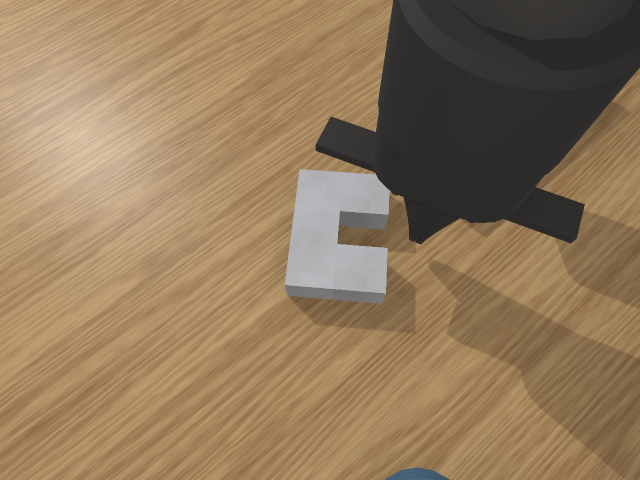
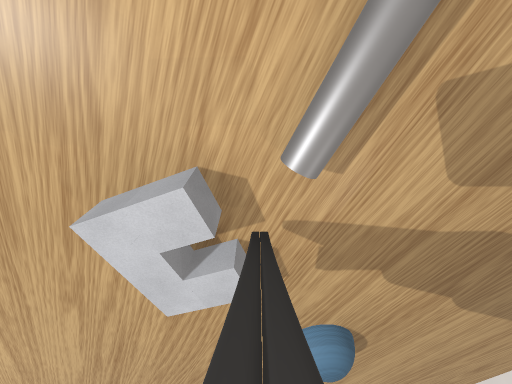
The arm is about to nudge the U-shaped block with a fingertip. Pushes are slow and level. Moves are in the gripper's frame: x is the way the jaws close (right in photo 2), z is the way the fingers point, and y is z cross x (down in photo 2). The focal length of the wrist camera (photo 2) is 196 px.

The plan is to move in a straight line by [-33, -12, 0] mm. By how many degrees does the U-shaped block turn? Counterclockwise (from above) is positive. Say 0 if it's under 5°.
19

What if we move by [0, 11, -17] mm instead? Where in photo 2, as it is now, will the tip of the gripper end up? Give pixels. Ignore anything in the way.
[260, 280]

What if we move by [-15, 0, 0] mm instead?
[229, 235]
